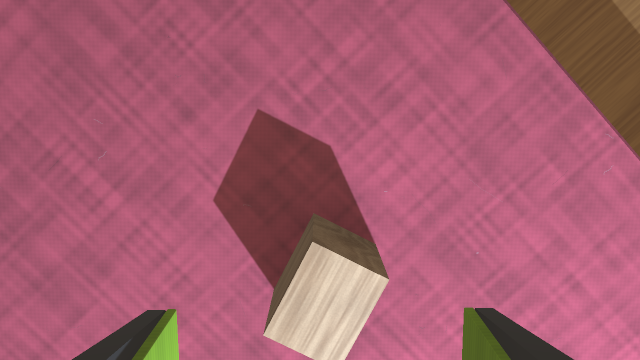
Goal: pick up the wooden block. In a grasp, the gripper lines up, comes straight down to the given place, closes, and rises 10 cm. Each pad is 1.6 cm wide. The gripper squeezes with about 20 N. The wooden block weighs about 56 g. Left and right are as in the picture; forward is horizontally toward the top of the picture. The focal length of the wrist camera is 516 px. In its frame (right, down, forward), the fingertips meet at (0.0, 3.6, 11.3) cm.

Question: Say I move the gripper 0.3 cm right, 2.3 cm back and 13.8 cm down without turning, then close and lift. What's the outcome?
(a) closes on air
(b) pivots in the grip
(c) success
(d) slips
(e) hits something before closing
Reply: c
